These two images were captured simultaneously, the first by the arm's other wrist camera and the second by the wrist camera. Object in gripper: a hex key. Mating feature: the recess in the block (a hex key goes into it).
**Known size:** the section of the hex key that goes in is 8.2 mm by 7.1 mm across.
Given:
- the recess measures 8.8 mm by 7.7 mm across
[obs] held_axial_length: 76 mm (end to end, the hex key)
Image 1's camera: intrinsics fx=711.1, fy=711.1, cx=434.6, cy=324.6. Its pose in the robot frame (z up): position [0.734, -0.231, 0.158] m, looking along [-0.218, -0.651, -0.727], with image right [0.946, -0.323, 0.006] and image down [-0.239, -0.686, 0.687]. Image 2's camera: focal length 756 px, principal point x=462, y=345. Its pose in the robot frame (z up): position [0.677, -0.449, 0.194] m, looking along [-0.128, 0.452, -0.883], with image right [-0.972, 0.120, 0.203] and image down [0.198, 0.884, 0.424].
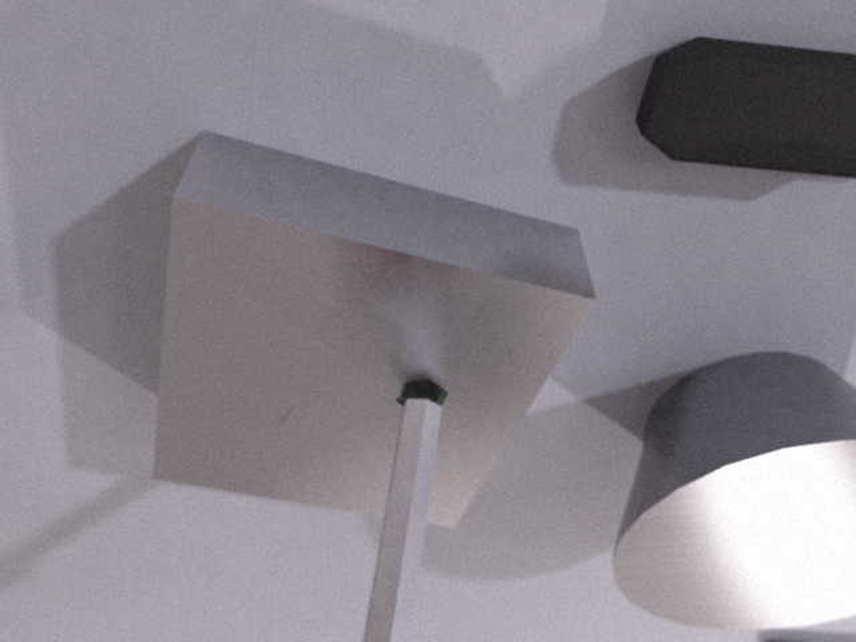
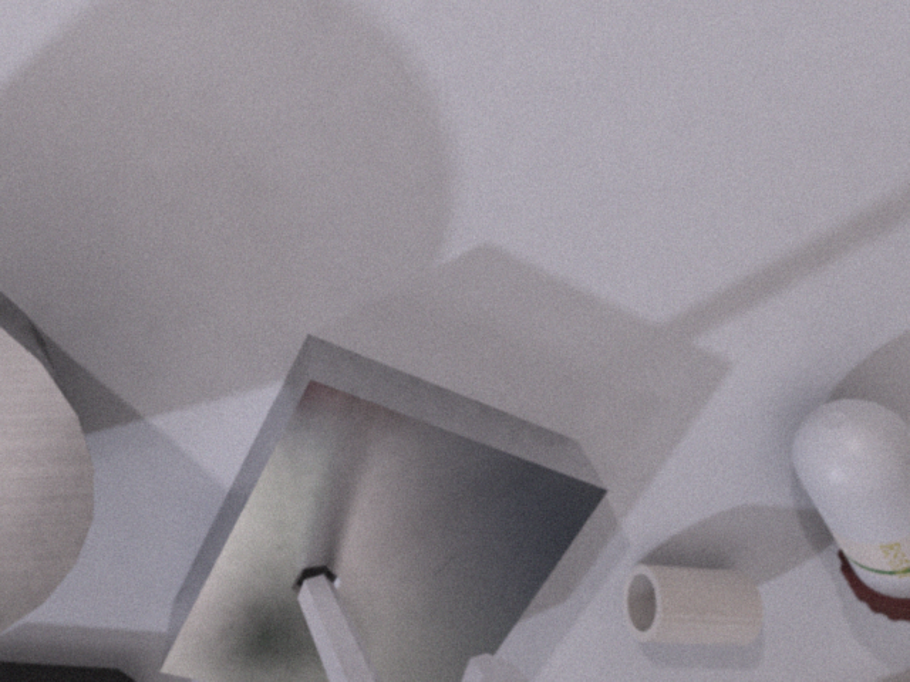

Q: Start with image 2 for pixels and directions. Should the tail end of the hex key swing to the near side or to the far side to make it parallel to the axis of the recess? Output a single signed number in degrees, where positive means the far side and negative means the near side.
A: +15
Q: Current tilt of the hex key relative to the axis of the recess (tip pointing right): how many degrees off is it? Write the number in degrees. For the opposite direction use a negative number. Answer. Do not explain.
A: -10
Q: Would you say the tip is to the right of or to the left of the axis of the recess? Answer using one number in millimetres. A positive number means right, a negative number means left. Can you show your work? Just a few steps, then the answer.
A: Tip at x=316, y=591, recess at x=316, y=583
Gap along the axis ≈ 2.3 mm
Pushed straight in, it lands at x=315, y=583
Its miss has a component of 0.9 px left
Scale that way ≈ 4.7 px/mm
Offset = 0.9 / 4.7 = 0.2 mm
=> -0.2
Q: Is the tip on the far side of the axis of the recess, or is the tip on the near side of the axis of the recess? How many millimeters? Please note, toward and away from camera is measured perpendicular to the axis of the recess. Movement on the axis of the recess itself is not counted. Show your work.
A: Image 2: tip at x=316, y=591, recess at x=316, y=583
Image 1: tip at x=422, y=405, recess at x=421, y=396
Let g be the gap along the axis, d the offset away from image 2's camera, and s the offset to the right in image 2
s ≈ -0.2 mm
In image 2 it looks 1.5 mm out along the axis: 0.67 g + 0.74 d = 1.5
In image 1 it looks 1.7 mm out along the axis: 0.76 g - 0.64 d + 0.12 s = 1.7
Solving: g = 2.3 mm, d = 0.0 mm
=> 0.0 mm
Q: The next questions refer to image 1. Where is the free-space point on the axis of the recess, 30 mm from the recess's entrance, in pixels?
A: x=420, y=530
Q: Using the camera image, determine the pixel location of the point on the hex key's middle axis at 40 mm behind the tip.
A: x=389, y=619
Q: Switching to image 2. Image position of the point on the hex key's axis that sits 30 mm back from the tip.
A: x=350, y=668
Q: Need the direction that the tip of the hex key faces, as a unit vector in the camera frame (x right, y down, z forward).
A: [-0.38, -0.17, 0.91]
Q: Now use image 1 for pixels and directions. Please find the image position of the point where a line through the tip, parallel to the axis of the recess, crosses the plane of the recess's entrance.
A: x=422, y=396
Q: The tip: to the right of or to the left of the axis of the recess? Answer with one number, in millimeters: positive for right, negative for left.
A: +0.2
